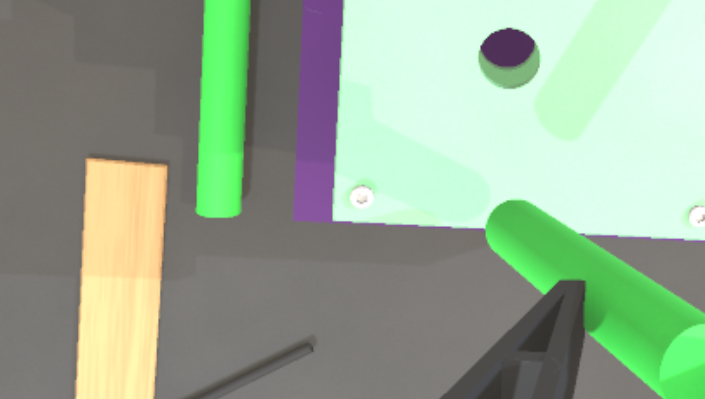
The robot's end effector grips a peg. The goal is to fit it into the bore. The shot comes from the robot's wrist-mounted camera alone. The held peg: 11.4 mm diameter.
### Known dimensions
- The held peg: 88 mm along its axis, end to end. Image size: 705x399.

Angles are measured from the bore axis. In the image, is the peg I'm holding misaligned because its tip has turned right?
No
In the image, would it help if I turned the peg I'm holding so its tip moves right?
Yes
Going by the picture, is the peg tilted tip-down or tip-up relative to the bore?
tip-down
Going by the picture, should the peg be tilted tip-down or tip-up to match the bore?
tip-up
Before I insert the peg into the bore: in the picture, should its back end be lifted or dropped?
Dropped
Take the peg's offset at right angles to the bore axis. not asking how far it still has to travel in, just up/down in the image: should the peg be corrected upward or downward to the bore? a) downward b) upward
b
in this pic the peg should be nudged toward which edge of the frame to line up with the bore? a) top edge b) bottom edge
a
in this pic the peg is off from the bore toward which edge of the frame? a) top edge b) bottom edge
b
